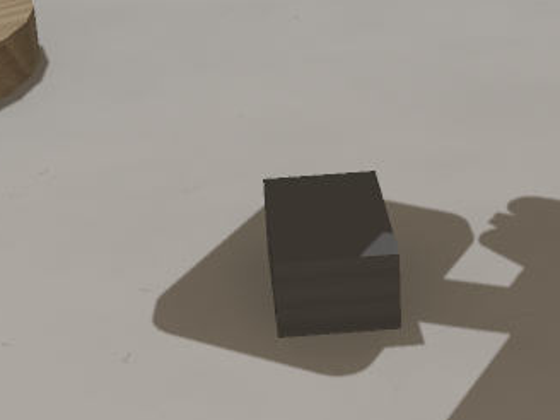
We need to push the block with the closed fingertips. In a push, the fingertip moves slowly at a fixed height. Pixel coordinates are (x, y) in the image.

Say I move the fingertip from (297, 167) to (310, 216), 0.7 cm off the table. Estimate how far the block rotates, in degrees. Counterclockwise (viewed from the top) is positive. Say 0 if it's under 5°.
0
